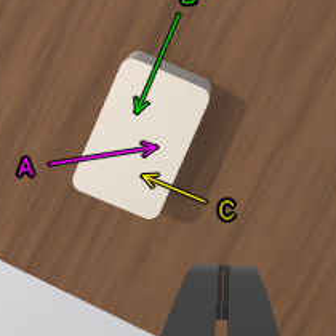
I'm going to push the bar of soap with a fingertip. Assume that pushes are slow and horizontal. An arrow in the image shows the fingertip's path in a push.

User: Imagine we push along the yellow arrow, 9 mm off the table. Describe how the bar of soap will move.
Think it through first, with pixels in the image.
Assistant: The push goes from (205, 201) to (143, 175).
In the image, it goes mostly left.
The center of mass is at (143, 132).
The push's line passes below the center of mass.
Pushing left, below the center of mass, turns it clockwise.
Answer: It slides, and turns clockwise by about 25° (seen from above).
